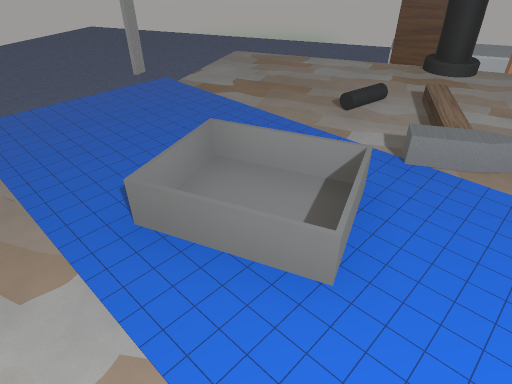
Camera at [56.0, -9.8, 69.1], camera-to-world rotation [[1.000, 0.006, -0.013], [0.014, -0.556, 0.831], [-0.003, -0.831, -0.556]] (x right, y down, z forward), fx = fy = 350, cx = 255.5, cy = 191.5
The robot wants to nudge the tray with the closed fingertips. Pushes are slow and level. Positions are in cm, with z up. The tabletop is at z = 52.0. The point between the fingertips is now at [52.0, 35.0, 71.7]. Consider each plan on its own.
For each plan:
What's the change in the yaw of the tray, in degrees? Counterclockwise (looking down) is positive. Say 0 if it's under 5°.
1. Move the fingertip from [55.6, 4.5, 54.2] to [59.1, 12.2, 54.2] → 30
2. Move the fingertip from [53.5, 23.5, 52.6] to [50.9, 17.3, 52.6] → 28
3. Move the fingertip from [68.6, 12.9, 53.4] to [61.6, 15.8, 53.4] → 11
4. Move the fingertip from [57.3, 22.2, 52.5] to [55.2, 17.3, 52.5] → 15
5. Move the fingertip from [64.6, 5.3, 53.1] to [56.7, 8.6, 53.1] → -21
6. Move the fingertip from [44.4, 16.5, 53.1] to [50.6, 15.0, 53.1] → 0
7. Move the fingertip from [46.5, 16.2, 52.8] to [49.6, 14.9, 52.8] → 0
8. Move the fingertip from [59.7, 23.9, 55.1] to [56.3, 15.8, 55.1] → 0
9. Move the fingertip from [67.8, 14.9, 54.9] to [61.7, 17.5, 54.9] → 15
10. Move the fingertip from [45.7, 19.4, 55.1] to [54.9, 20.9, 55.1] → -27
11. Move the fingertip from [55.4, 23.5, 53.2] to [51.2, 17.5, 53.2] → 28
